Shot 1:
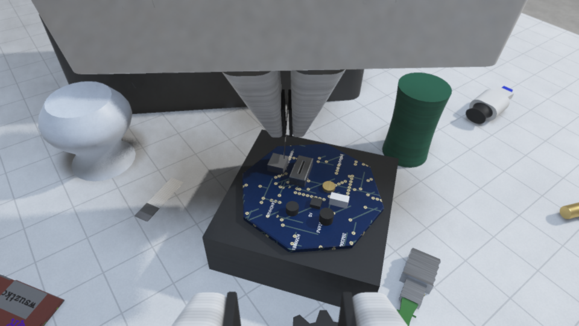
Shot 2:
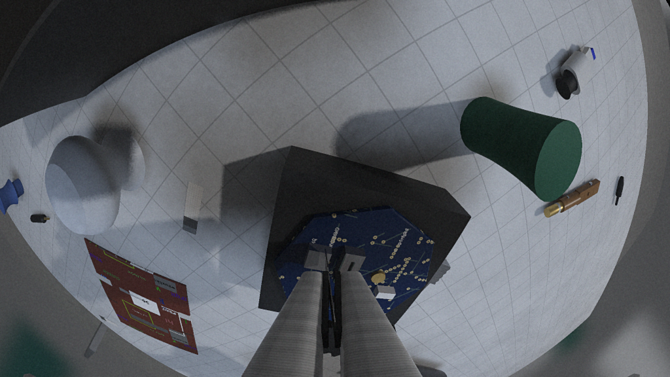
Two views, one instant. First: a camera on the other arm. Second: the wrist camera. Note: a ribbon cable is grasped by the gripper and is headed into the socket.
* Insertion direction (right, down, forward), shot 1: [-0.02, 0.71, 0.70]
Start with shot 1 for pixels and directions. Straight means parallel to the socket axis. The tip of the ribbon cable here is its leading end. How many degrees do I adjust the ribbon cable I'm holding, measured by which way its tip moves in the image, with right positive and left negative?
2.4°
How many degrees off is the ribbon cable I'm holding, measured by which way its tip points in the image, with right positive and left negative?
-2.4°
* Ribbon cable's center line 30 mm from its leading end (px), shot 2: (334, 327)
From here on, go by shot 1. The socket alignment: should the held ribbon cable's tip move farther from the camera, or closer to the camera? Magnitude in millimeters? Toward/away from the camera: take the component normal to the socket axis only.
Closer, 7.6 mm
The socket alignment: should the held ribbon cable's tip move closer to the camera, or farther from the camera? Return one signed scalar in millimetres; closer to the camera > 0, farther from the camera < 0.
7.6
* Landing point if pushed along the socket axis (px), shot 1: (284, 155)
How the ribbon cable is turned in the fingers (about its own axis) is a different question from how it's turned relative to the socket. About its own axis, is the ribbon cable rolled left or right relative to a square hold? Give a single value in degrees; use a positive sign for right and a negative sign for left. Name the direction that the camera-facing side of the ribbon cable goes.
0.7
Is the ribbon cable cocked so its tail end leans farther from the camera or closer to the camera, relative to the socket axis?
Farther
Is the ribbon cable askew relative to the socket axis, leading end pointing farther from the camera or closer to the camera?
Closer
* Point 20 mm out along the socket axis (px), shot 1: (303, 135)
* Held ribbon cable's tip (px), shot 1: (284, 153)
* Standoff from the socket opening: 1.2 mm
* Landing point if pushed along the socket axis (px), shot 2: (325, 256)
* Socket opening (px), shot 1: (301, 167)
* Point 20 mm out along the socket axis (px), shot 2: (355, 315)
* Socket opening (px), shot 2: (348, 271)
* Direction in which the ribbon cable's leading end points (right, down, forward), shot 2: [-0.09, -0.36, 0.93]
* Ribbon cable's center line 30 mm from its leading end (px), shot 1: (288, 99)
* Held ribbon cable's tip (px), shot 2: (325, 258)
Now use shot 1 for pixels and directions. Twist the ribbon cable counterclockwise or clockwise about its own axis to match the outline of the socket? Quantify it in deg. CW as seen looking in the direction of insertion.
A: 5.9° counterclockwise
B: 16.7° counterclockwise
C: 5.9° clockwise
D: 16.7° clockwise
D
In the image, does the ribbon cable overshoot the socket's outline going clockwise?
No.
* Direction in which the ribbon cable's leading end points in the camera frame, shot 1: [-0.07, 0.79, 0.61]
